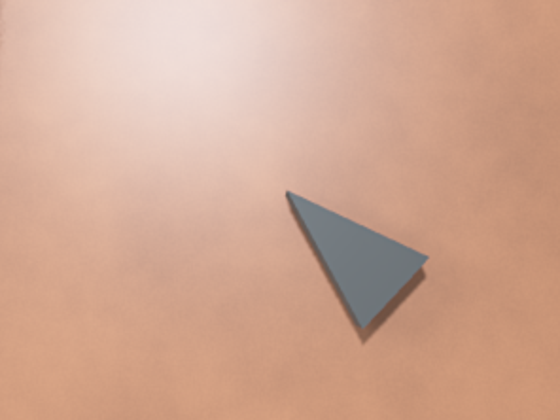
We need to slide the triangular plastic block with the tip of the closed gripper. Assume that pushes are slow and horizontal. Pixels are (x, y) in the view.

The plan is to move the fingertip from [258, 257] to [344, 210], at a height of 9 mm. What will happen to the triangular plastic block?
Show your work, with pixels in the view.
In the view, it goes mostly right.
The center of mass is at [356, 259].
The push's line passes above the center of mass.
Pushing right, above the center of mass, turns it clockwise.
Answer: It slides, and turns clockwise by about 45° (seen from above).
